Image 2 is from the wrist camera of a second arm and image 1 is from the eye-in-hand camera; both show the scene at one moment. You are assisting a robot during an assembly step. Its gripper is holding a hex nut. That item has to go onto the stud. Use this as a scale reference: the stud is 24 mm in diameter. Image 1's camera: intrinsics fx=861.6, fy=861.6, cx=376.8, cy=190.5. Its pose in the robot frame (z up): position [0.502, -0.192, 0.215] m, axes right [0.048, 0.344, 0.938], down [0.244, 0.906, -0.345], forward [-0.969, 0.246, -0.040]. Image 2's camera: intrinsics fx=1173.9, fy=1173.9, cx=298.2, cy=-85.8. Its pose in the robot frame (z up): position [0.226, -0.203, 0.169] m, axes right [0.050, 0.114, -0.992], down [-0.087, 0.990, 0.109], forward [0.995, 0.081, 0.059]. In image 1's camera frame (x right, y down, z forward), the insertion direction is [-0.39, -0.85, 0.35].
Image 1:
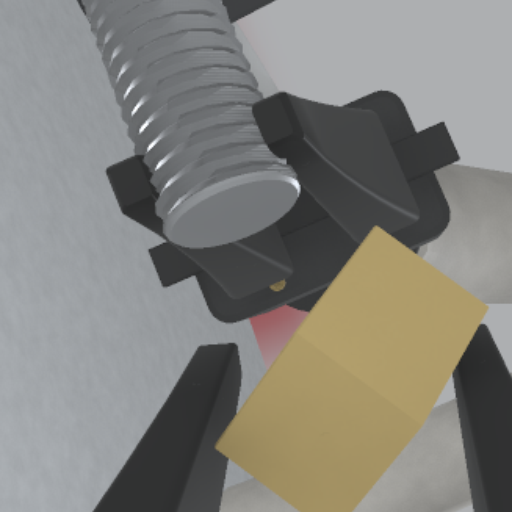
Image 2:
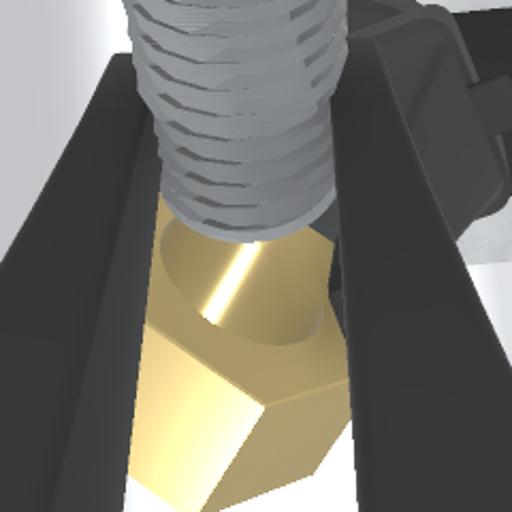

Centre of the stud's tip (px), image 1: [235, 215]
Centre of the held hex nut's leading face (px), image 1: [298, 333]
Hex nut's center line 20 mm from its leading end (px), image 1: [402, 410]
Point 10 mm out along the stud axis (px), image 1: [257, 269]
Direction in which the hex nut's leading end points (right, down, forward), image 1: [-0.81, -0.59, 0.05]
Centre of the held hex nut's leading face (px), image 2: [243, 273]
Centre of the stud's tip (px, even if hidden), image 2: [251, 165]
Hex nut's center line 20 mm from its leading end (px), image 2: [181, 378]
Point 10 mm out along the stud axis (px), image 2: [255, 215]
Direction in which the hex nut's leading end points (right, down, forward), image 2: [0.45, -0.83, -0.32]
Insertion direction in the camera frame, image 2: [-0.03, -0.77, -0.64]
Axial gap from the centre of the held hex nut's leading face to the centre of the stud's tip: 22 mm
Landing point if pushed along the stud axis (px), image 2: [232, 167]
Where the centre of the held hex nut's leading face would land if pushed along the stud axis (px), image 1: [248, 209]
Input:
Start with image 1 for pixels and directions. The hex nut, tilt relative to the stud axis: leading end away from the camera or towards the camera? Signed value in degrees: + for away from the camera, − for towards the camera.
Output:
-12
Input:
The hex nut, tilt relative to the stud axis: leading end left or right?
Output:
Left
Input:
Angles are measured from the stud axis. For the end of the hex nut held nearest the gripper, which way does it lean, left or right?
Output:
right
